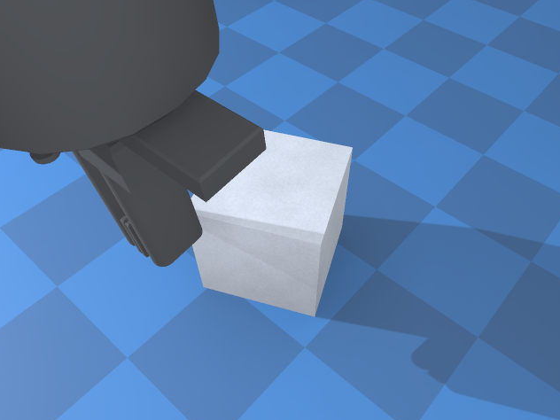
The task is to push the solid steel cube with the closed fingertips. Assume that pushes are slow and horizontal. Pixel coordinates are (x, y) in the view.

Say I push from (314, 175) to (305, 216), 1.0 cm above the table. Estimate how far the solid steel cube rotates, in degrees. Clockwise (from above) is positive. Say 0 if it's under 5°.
21
